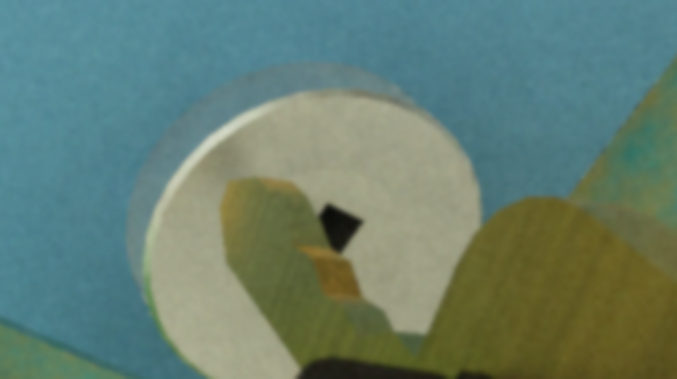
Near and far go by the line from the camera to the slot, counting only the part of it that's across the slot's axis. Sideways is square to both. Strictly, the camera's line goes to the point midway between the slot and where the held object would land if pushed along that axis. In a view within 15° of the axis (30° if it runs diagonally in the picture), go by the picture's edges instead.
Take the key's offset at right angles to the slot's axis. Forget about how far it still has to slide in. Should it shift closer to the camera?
No
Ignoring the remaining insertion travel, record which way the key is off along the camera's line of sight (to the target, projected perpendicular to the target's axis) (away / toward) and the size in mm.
Toward, 8.1 mm
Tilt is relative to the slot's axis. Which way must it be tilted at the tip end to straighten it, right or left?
right
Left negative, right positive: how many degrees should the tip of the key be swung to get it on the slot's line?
2°
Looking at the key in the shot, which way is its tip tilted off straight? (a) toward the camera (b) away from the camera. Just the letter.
a
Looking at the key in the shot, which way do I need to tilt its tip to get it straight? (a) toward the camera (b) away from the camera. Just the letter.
b
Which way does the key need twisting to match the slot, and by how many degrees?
Clockwise, 17°
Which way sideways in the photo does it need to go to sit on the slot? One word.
right
